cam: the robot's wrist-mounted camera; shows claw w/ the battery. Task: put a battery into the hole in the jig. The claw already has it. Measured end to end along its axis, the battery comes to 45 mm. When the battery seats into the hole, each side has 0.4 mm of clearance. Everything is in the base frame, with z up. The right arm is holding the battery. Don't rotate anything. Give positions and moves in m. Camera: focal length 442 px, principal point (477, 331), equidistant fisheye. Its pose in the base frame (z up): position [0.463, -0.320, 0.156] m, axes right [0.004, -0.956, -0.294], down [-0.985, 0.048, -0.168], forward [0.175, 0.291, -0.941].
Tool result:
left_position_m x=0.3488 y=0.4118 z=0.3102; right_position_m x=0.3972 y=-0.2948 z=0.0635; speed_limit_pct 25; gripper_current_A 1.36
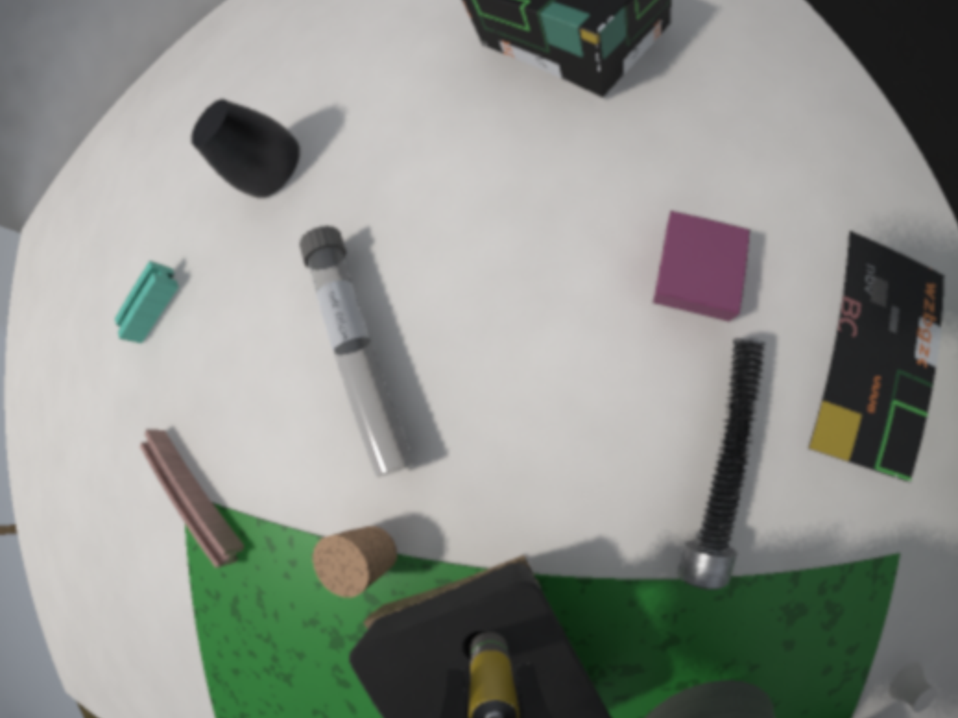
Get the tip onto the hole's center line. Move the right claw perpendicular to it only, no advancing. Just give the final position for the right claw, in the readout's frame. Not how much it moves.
x=0.3970 y=-0.2924 z=0.0643
